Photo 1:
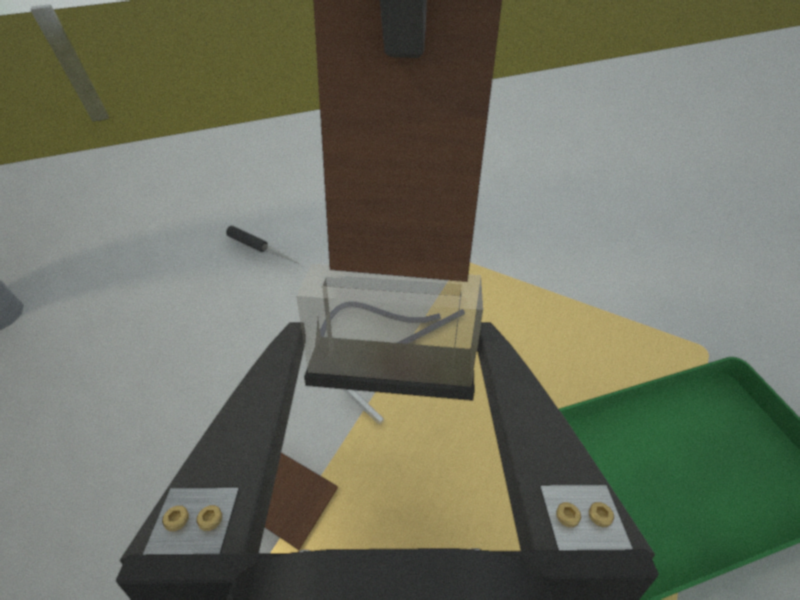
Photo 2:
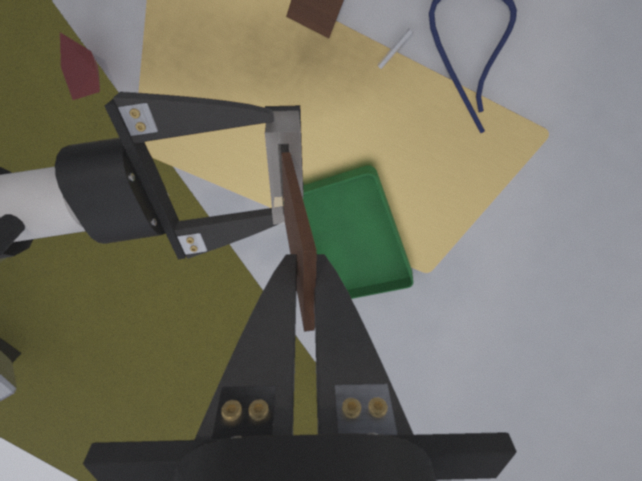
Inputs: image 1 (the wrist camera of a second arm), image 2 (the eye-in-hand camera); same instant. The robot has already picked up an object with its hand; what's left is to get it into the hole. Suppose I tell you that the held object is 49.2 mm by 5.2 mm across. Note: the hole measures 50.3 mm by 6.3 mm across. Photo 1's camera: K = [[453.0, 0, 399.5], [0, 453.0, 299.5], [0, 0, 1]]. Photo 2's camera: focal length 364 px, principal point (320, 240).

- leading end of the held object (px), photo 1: (398, 273)
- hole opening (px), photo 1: (391, 285)
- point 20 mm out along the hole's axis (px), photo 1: (391, 236)
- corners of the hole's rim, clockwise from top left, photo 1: (325, 275), (461, 285), (461, 295), (321, 285)
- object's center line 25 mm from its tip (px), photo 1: (400, 205)
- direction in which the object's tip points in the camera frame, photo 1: [-0.03, 0.85, 0.52]
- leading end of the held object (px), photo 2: (287, 189)
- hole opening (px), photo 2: (285, 181)
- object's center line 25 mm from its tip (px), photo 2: (291, 210)
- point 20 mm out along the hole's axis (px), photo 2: (286, 198)
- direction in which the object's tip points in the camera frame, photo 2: [-0.18, -0.60, 0.78]
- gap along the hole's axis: 5.1 mm
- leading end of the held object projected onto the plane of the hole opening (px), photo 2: (287, 185)
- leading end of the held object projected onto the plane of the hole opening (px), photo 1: (398, 284)
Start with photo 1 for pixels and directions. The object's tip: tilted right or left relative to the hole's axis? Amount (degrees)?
1° left
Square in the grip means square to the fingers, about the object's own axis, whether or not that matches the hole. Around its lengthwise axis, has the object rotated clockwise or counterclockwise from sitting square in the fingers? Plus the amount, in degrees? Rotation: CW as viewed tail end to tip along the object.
0°
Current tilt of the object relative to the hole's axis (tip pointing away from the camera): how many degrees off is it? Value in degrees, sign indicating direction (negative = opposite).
-5
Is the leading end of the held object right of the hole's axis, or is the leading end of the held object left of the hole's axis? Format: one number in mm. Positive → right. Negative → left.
2.4
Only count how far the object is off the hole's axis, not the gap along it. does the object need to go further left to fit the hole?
yes
